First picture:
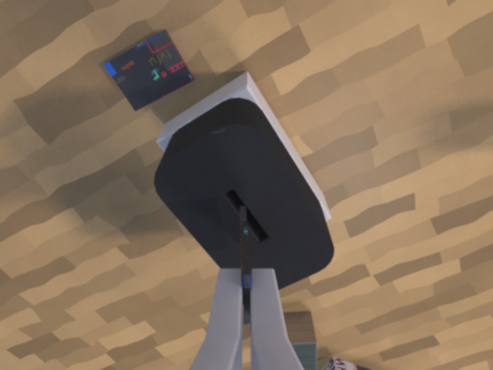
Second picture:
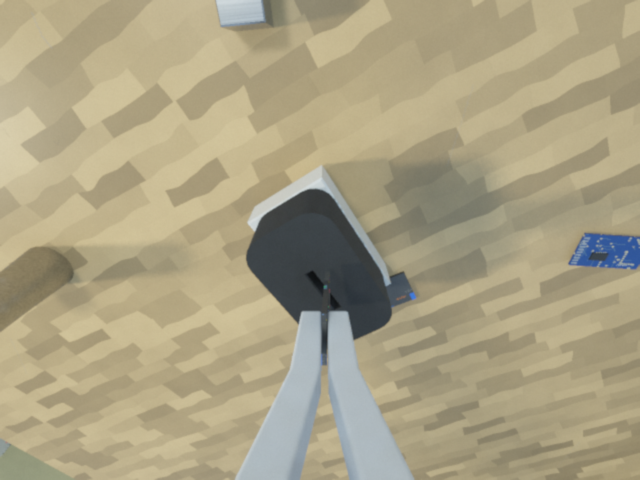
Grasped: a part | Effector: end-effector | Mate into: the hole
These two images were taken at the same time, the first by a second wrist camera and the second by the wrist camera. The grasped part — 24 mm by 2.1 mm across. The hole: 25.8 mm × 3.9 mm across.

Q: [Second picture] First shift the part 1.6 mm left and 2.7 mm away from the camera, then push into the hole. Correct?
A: No. Swing the part's rear end 2.7° right and 6.2° away from the camera, pivoting on its leading end. Turn it 32.1° counterclockwise, as seen from its rear end. Then make that move, and slide it straight in.

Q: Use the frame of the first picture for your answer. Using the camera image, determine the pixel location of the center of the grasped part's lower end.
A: x=242, y=230

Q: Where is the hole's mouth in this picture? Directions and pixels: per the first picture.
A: x=247, y=216

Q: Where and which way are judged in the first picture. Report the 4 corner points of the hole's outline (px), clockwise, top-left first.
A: x=224, y=194, x=232, y=189, x=268, y=237, x=260, y=241

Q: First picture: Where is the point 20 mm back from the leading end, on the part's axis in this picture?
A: x=245, y=271

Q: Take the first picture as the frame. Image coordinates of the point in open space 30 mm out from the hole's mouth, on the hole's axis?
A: x=247, y=270

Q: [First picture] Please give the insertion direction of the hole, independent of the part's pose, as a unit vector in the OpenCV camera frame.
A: [0.00, -0.49, 0.87]

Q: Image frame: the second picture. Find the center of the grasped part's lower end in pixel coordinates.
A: x=327, y=294

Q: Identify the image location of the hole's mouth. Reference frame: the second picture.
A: x=324, y=291

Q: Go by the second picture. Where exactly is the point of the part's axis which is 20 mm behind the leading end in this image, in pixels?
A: x=325, y=320

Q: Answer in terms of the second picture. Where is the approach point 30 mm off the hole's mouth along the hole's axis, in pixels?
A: x=324, y=338

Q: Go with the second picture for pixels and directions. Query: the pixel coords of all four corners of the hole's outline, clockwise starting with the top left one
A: x=305, y=274, x=313, y=270, x=341, y=307, x=334, y=310

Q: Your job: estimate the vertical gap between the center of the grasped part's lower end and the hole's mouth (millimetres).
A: 5.3

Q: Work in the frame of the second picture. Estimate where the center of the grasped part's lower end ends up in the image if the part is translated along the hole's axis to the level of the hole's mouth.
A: x=327, y=287

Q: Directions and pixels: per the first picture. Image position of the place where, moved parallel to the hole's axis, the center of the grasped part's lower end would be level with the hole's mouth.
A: x=243, y=222

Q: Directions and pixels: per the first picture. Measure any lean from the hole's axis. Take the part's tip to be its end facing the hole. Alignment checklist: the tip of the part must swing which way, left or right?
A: right

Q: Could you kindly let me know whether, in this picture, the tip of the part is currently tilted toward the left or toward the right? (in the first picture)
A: The tip is tilted toward the left.

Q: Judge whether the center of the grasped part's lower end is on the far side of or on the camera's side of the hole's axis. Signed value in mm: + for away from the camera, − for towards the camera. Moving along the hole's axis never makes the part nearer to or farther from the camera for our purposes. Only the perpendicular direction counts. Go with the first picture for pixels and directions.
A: 2.8

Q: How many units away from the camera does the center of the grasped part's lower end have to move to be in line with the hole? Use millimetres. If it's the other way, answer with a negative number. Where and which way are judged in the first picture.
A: -2.8
